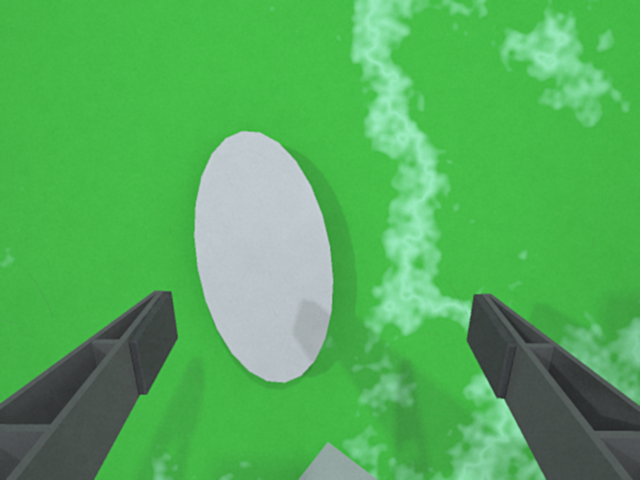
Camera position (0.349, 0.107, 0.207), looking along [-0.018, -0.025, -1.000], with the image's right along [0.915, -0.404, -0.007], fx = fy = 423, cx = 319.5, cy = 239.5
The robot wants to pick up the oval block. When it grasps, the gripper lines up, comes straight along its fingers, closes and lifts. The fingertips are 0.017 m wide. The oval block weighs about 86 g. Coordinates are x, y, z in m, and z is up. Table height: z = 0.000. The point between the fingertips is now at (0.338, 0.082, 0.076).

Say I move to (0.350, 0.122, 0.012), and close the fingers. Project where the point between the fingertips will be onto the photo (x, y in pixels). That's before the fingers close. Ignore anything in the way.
(310, 197)

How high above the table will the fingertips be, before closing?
0.012 m

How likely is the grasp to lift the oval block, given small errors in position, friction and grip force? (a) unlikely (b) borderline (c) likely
a
